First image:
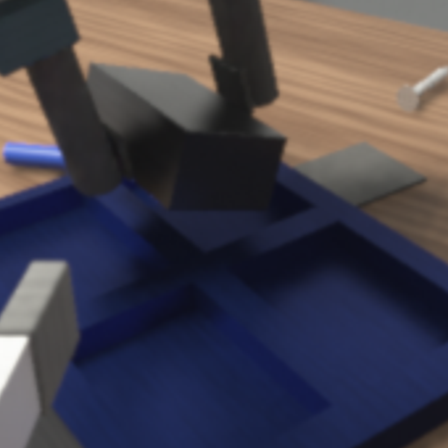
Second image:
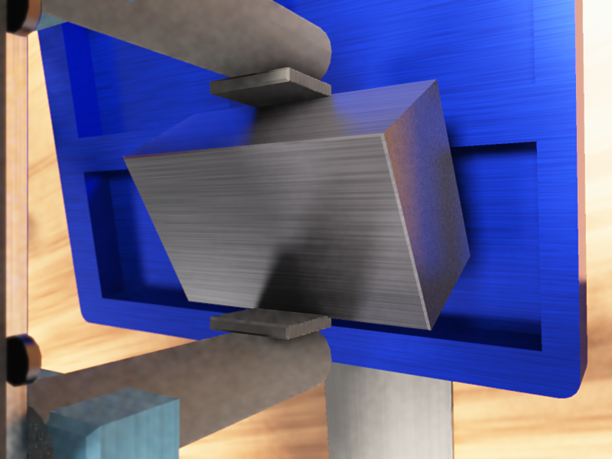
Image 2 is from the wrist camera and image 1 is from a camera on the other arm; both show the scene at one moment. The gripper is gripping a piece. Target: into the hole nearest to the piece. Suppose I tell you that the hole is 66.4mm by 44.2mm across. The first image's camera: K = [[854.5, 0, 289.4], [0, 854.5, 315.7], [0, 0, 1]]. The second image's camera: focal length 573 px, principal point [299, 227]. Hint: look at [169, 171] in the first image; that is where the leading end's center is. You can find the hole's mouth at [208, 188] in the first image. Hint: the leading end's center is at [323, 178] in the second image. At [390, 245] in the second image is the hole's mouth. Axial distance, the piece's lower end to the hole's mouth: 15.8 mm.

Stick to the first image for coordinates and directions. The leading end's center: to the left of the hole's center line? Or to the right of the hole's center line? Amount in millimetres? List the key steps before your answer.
Leading end at [169, 171], hole at [208, 188]
Gap along the axis ≈ 15.8 mm
Pushed straight in, it lands at [174, 214]
Its miss has a component of 35.8 px to the left
Scale that way ≈ 2.96 px/mm
Offset = 35.8 / 2.96 = 12.1 mm
Answer: Left, 12.1 mm
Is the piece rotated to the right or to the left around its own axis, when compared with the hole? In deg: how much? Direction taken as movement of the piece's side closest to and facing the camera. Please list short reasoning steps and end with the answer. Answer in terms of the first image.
Across its leading end, its midline runs from [119, 170] to [215, 173]
Matched to the hole, that would run from [118, 169] to [216, 173]
So it's rolled about 1° to the right
Answer: Right, 1 degree
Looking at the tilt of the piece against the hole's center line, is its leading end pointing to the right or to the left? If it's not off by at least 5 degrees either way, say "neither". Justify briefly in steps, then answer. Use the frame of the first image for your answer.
Leading end at [169, 171]
20 mm back along its center line: [183, 111]
If it were straight, that would be at [162, 113]
The difference has a component of 21.1 px to the right
At about 3.27 px/mm, that's 21.1 / 3.27 = 6.5 mm
Its back end leans asin(6.5 / 20) = 19° that way, so its leading end points to the left
Answer: Left
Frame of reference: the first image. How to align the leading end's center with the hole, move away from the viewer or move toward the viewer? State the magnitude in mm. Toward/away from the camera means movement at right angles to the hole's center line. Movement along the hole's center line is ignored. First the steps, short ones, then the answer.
The first image: leading end at [169, 171], hole at [208, 188]
The second image: leading end at [323, 178], hole at [390, 245]
Let g be the gap along the axis, d the offset away from the first image's camera, and s the offset to the right in the first image
s ≈ -12.1 mm
In the first image it looks 6.4 mm out along the axis: 0.87 g + 0.49 d + 0.01 s = 6.4
In the second image it looks -19.3 mm across the axis (down is positive): 0.81 d + 0.59 s = -19.3
Solving: g = 16.0 mm, d = -15.0 mm
Answer: Away, 15.0 mm
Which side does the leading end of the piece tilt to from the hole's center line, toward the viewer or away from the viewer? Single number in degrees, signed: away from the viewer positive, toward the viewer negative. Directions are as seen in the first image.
-9
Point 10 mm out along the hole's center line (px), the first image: [205, 162]
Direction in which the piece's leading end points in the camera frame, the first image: [-0.28, 0.86, 0.43]
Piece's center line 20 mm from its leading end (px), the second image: [274, 225]
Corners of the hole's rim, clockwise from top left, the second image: [268, 159], [536, 141], [542, 351], [284, 320]
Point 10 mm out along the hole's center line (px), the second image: [372, 254]
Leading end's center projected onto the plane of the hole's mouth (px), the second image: [356, 171]
